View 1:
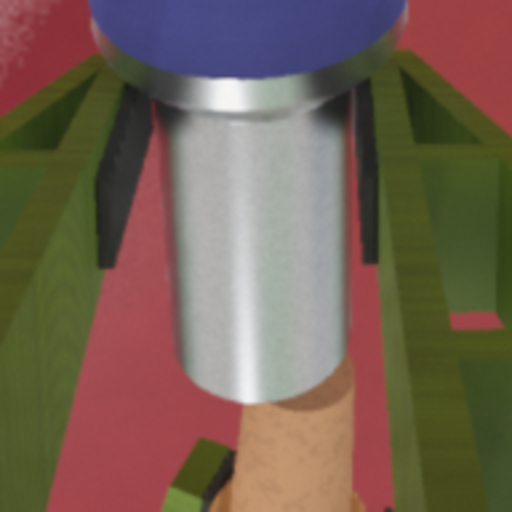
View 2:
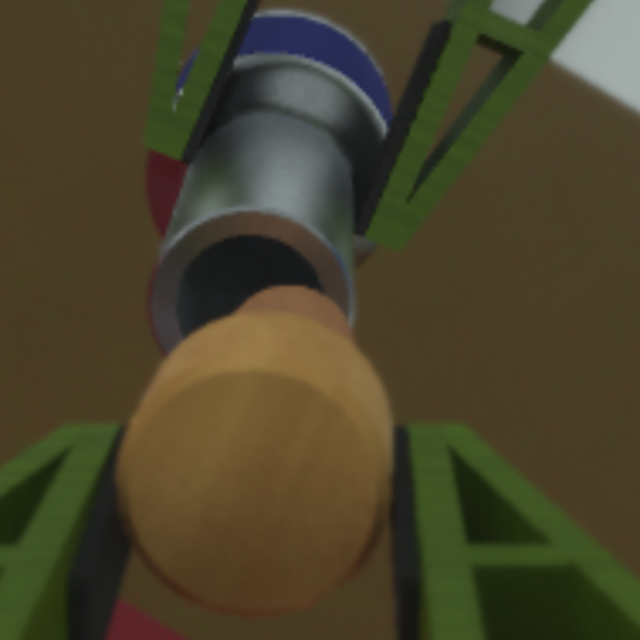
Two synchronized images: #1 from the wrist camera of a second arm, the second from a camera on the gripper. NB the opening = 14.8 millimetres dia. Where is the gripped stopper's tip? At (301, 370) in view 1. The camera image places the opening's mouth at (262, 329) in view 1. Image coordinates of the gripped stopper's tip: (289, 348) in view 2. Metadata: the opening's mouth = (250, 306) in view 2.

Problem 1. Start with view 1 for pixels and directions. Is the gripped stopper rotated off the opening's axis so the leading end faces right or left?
Right
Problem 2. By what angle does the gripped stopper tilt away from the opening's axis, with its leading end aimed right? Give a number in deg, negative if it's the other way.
4.5
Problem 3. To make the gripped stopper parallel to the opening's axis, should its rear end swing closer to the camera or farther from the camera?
Farther
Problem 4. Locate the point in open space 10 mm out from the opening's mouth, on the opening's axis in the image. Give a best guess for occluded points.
(264, 391)
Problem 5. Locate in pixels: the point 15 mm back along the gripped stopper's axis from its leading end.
(293, 467)
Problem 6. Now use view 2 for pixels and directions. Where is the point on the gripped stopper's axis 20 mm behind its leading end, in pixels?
(272, 415)
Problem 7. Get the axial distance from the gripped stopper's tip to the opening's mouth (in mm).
6.6
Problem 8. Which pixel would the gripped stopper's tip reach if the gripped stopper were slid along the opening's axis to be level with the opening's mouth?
(292, 323)
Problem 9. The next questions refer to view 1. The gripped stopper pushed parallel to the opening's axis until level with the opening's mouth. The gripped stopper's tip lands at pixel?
(301, 328)
